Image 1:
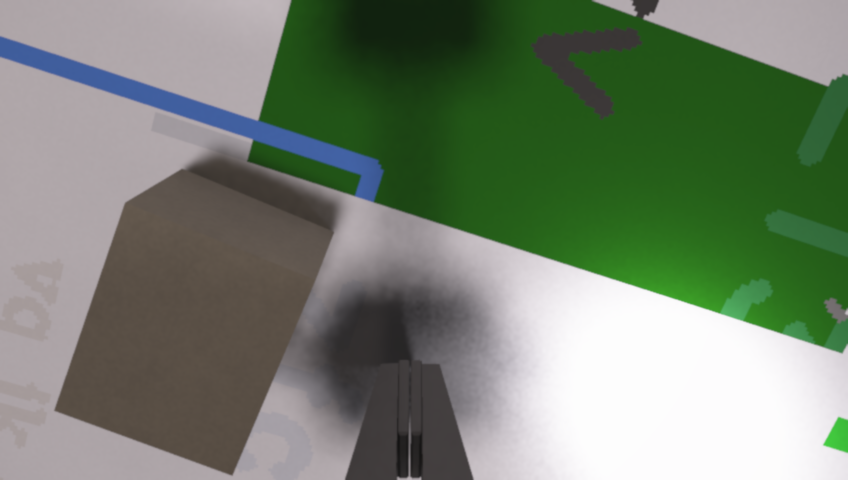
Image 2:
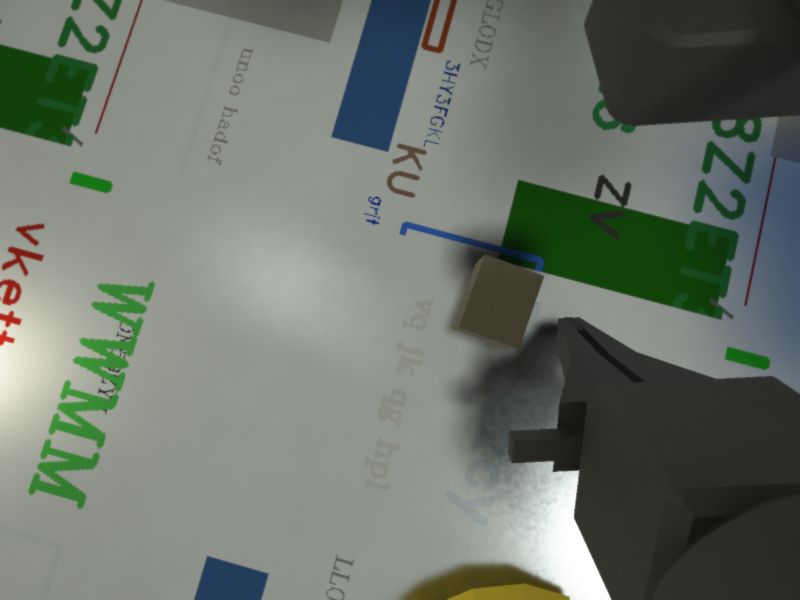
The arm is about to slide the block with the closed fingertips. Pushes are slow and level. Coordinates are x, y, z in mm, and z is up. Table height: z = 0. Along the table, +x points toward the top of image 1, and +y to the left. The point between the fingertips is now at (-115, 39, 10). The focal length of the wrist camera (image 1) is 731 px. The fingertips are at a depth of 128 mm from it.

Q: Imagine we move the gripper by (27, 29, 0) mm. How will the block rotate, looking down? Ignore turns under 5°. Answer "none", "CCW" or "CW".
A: CCW
